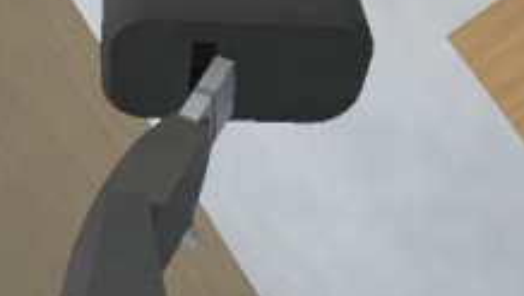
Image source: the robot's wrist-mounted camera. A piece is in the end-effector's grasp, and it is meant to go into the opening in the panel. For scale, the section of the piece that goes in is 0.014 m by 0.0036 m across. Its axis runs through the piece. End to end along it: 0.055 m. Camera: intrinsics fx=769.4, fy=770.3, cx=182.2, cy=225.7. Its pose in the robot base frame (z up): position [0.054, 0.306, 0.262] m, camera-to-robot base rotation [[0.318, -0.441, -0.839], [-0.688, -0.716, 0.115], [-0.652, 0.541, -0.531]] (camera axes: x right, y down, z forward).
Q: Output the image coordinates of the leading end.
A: (225, 83)

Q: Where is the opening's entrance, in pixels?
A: (202, 75)

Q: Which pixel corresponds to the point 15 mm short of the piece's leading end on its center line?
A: (190, 139)

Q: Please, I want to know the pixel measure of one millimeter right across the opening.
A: 5.2

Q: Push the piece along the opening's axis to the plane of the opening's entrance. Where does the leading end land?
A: (225, 76)

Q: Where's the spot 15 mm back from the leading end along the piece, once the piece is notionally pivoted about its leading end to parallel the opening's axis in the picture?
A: (231, 136)

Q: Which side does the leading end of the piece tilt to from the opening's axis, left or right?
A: right

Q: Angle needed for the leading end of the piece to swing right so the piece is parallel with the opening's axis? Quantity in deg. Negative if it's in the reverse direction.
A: -30

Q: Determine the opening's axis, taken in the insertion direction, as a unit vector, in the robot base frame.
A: [-0.23, 0.64, -0.73]

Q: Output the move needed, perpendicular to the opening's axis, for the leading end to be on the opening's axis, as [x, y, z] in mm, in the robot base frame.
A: [-0.9, 3.2, 3.0]

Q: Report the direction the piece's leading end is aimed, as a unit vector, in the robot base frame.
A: [0.10, 0.29, -0.95]

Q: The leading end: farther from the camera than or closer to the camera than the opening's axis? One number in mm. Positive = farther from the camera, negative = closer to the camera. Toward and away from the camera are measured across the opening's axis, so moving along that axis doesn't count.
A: 1.0

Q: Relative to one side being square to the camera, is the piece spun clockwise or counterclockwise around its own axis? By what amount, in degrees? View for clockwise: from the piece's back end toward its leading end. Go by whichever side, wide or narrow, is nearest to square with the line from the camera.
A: 21 degrees counterclockwise

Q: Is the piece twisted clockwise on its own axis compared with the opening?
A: no

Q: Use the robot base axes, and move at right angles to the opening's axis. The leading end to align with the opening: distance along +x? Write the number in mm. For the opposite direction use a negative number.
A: -0.9

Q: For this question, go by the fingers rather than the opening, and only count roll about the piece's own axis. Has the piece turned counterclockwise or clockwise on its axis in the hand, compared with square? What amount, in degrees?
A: 1 degree counterclockwise

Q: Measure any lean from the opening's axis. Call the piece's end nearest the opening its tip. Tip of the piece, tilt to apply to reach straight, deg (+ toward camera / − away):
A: -7°

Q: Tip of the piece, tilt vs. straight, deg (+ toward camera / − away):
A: 7°
